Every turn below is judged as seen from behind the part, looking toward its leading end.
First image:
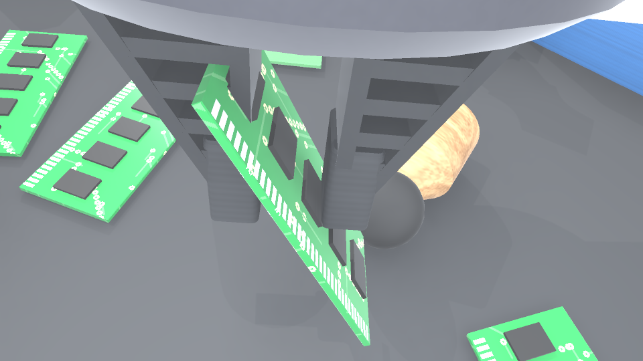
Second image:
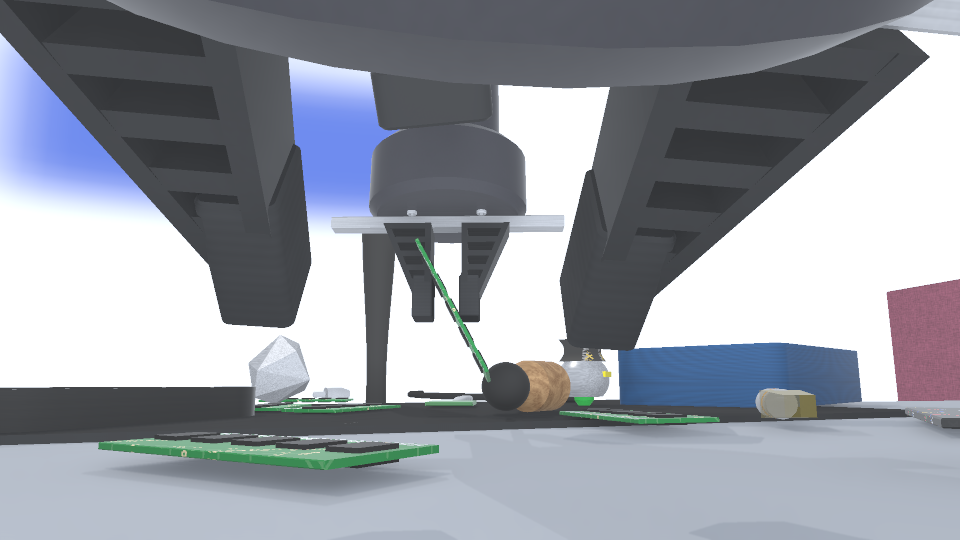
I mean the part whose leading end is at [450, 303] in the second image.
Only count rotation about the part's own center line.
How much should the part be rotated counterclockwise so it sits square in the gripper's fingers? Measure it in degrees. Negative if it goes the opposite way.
28
